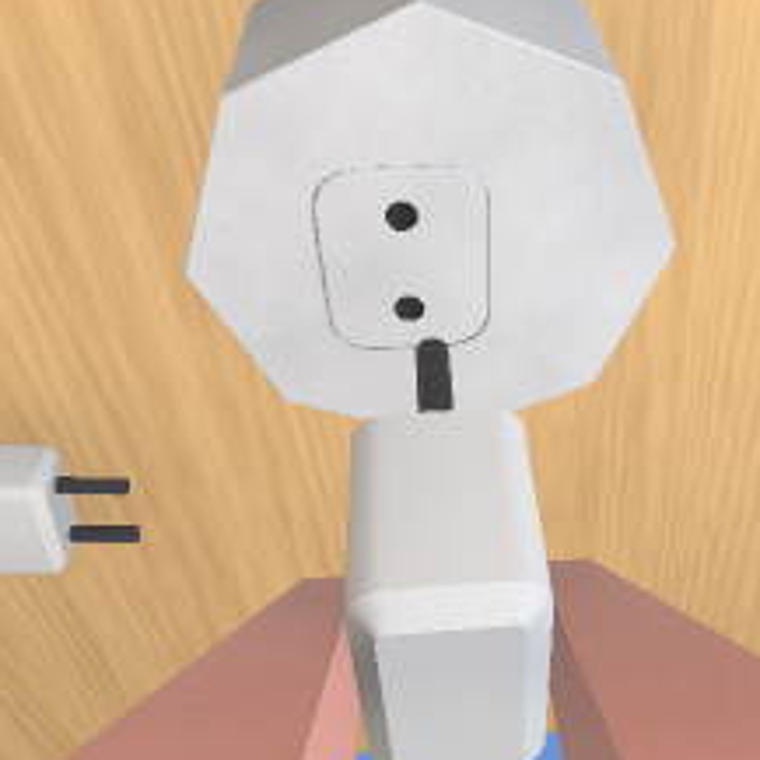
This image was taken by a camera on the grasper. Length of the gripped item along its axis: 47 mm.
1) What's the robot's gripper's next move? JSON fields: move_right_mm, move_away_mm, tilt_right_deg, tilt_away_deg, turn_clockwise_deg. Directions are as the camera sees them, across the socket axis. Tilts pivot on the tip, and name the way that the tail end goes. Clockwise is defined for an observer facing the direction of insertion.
{"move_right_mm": -3.6, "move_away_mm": 4.3, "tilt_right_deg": 0, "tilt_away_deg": 0, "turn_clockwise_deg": 0}
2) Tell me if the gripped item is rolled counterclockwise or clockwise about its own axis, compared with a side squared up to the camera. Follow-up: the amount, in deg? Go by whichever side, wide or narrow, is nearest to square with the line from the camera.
0.2° clockwise
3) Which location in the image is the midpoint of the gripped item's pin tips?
(435, 403)
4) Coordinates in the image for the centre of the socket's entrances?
(405, 264)
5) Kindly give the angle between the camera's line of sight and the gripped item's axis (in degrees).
41.2
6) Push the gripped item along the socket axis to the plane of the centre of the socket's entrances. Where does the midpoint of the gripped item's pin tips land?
(425, 242)
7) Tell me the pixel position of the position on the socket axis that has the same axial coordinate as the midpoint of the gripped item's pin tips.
(410, 427)
